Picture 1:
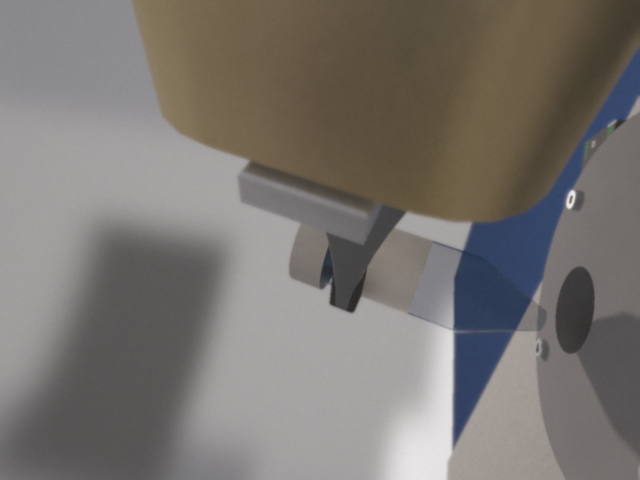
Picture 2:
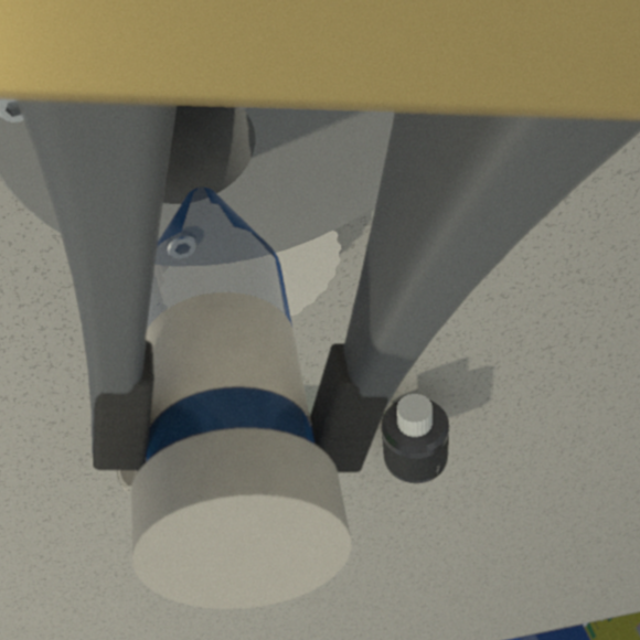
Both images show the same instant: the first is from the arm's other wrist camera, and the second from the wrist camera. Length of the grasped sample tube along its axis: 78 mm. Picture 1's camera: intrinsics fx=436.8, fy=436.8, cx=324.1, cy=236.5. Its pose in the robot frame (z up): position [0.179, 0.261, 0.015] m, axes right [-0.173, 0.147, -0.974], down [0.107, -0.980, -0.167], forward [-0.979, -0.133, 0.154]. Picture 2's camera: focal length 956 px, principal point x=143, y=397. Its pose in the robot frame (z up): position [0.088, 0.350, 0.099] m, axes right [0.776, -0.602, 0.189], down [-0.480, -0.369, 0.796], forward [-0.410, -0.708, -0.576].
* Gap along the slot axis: 7 mm
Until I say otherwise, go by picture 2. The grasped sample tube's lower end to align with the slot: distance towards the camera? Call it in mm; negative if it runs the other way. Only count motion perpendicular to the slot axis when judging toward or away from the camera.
6
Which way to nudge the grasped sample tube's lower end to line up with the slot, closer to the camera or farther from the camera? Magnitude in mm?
Closer, 6 mm
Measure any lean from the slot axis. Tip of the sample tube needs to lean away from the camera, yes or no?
No
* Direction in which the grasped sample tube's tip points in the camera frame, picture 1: [0.92, 0.33, -0.21]
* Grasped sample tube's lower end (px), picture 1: x=542, y=320
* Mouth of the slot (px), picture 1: x=573, y=309
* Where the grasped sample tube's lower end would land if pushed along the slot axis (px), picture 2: x=193, y=177
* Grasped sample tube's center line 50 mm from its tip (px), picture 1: x=386, y=265
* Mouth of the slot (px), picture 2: x=189, y=152
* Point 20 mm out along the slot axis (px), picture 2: x=213, y=225
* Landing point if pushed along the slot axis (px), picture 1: x=565, y=325
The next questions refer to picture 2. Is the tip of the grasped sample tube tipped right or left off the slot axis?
Right
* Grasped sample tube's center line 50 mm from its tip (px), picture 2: x=223, y=400
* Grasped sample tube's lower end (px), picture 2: x=201, y=200
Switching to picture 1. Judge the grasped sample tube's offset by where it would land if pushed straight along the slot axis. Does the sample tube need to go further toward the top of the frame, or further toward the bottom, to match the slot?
Further toward the top
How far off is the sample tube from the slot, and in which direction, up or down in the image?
5 mm down
